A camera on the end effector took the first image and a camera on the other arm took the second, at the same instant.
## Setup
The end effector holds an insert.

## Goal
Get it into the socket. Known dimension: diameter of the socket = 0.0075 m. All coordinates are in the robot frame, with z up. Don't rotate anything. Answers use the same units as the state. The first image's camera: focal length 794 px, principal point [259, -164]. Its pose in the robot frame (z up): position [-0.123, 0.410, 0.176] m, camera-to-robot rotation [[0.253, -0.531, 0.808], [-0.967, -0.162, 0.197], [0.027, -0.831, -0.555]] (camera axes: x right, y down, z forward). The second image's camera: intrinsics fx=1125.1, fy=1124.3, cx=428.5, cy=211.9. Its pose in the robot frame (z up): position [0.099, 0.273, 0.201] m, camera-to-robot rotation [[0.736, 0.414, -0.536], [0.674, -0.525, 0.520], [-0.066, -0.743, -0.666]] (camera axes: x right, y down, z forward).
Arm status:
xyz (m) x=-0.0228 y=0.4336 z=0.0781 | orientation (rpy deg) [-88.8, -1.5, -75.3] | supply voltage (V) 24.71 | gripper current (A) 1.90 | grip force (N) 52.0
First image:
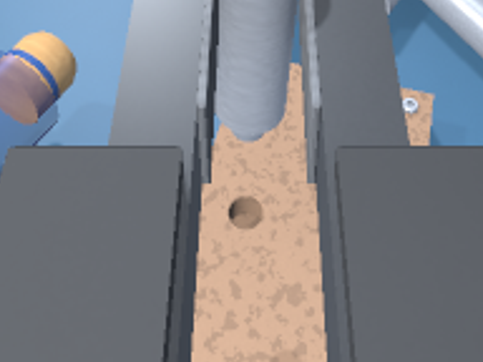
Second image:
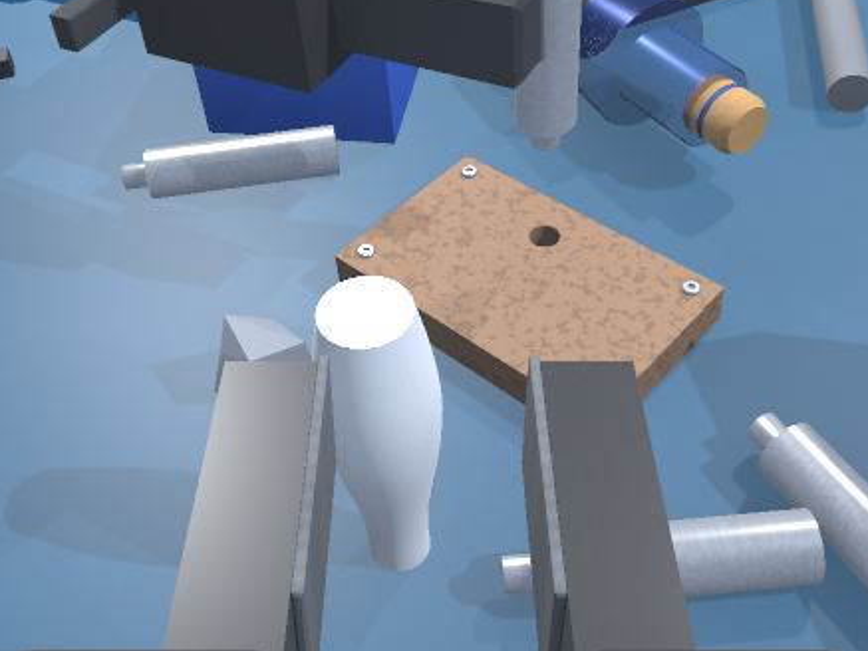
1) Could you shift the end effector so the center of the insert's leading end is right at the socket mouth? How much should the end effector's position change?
x=0.0000 y=-0.0001 z=-0.0295
